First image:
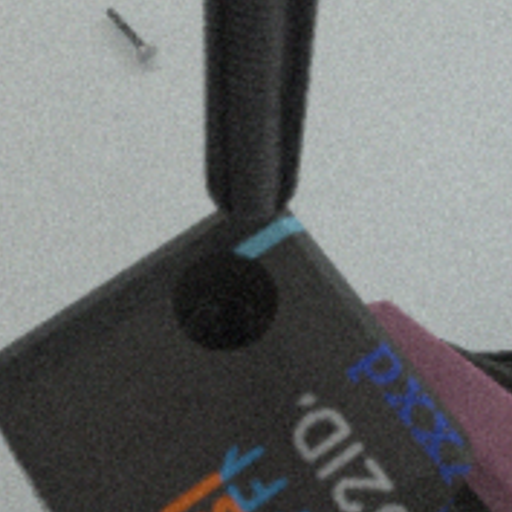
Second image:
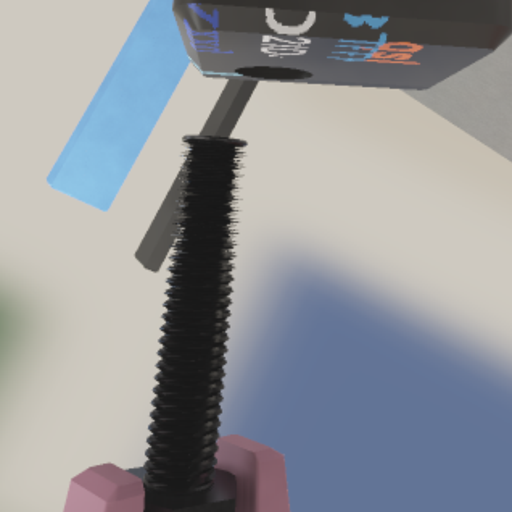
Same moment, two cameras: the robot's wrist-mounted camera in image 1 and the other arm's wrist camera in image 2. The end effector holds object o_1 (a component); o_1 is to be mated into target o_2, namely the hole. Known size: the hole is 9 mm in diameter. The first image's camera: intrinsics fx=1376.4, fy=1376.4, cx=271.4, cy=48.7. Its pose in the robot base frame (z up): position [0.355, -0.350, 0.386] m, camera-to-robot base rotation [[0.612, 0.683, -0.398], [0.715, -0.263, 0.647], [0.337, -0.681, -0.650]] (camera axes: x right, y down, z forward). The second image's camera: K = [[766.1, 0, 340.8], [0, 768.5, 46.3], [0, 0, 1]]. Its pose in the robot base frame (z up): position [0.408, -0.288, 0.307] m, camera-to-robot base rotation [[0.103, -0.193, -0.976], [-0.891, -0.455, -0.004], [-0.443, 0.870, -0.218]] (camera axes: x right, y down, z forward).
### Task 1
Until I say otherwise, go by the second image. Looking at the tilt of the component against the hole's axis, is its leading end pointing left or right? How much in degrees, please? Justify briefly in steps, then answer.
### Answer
Leading end at (215, 138)
30 mm back along its center line: (186, 411)
If it were straight, that would be at (195, 412)
The difference has a component of 9.8 px left
At about 9.2 px/mm, that's 9.8 / 9.2 = 1.1 mm
Its back end leans asin(1.1 / 30) = 2° that way, so its leading end points right
=> right, 2°

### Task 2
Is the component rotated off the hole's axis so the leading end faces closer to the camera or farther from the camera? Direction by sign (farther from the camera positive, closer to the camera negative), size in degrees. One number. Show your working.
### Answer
If it were straight, the component would be seen about 86° from end-on
It's seen about 86° from end-on
Its back end leans 86 - 86 = 0°
=> 0

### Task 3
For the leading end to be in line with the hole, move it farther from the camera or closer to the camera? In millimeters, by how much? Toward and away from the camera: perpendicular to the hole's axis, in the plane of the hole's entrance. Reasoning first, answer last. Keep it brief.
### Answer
The second image: leading end at (215, 138), hole at (273, 73)
The first image: leading end at (250, 180), hole at (225, 300)
Let g be the gap along the axis, d the offset away from the second image's camera, and s the offset to the right in the second image
s ≈ -6.3 mm
In the second image it looks 8.0 mm out along the axis: 0.99 g + 0.16 d + 0.01 s = 8.0
In the first image it looks 9.7 mm out along the axis: 0.35 g + 0.79 d - 0.51 s = 9.7
Solving: g = 7.3 mm, d = 5.0 mm
=> closer, 5.0 mm
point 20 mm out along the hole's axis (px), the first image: (221, 201)
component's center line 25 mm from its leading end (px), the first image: (260, 12)
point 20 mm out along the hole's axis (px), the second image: (263, 254)
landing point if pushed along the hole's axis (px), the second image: (219, 76)
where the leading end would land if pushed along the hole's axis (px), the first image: (250, 216)
